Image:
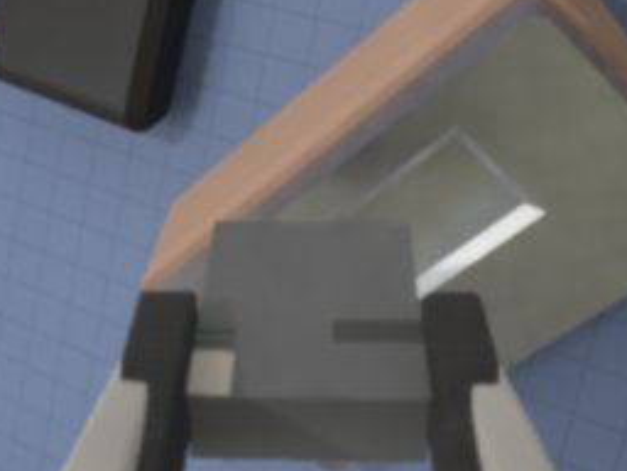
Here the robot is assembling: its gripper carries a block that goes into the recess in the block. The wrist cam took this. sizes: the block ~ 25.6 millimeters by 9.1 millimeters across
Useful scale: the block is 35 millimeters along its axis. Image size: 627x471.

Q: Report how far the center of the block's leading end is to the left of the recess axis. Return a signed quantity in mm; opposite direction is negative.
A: +13.1
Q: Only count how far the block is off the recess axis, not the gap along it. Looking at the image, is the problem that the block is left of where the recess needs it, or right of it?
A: It's left of it.
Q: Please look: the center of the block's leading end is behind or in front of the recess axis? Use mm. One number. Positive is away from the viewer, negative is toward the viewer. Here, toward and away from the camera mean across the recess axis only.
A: -6.1
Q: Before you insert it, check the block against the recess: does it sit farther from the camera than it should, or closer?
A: Closer
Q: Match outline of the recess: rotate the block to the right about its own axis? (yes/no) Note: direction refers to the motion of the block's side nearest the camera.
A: No
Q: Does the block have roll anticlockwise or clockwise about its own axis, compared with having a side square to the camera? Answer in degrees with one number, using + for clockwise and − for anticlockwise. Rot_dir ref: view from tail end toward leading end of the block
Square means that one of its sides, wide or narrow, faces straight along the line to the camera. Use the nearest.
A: -1
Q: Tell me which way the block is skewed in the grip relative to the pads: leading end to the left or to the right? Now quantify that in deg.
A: 1° right
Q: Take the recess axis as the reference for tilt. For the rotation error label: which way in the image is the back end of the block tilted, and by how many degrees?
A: Right, 5°
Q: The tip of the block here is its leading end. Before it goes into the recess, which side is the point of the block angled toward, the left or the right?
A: It's angled toward the left.
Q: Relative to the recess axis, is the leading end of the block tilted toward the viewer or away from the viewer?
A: Away
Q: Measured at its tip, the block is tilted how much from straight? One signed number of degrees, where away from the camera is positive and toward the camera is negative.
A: +2°
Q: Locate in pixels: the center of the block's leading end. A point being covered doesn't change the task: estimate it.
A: (311, 250)
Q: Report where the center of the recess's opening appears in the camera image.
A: (407, 237)
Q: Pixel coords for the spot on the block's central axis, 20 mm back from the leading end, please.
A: (309, 343)
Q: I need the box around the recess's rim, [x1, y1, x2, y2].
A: [296, 142, 525, 322]
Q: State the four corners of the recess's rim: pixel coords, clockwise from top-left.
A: (296, 262), (455, 142), (525, 211), (364, 322)
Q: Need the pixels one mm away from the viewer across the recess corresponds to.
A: 5.6
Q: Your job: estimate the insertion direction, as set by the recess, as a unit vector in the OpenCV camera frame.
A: [0.13, -0.53, 0.84]
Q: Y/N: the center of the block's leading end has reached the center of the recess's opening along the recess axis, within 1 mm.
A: No
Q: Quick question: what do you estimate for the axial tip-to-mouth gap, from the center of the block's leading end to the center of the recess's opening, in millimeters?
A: 14.4
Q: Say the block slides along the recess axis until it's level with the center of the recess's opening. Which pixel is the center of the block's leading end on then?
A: (321, 192)
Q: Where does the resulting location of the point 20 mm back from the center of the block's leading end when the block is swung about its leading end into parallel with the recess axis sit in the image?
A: (294, 347)
